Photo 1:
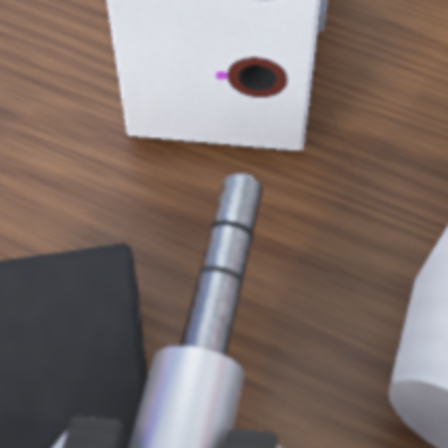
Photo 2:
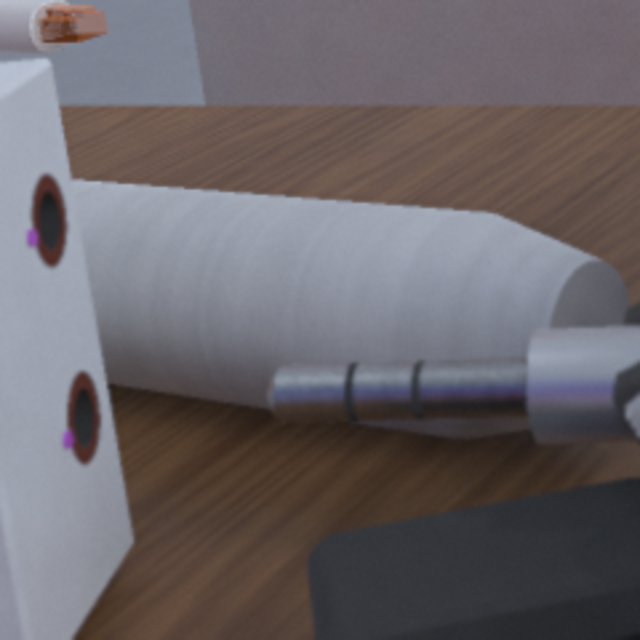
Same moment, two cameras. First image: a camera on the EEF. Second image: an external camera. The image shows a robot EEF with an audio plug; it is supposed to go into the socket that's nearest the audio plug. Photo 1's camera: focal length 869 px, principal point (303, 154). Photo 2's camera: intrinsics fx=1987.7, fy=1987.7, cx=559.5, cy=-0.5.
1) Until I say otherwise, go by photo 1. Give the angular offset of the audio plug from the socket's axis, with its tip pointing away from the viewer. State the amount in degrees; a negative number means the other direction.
-1.0

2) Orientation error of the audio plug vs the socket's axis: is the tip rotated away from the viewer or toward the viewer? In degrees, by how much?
toward, 1.0 deg

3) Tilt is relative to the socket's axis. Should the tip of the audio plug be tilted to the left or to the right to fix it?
The tip should be tilted to the left.

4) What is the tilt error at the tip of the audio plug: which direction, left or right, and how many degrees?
Right, 5.3°

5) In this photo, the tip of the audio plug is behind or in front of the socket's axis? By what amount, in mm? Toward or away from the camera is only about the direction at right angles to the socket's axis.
in front, 1 mm

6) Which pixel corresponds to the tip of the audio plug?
(243, 182)

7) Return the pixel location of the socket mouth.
(257, 77)

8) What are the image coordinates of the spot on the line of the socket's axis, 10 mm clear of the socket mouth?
(251, 123)

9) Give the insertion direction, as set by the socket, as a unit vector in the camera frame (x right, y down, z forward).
[0.06, -0.80, 0.60]

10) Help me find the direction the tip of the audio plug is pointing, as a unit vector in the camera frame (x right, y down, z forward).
[0.16, -0.79, 0.59]

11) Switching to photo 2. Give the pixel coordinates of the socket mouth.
(83, 417)

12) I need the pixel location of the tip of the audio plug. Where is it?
(275, 394)

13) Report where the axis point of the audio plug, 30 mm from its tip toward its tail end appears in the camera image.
(539, 386)

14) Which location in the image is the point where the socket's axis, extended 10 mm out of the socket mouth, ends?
(170, 411)

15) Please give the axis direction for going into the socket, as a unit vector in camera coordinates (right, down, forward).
[-0.99, 0.10, 0.11]

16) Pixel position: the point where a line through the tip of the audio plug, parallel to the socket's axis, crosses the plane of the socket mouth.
(82, 409)

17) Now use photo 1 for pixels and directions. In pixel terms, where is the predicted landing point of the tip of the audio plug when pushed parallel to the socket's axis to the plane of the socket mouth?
(257, 73)

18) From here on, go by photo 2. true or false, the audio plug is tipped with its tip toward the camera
false

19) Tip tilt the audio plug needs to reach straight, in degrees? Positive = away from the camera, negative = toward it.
-4.8°
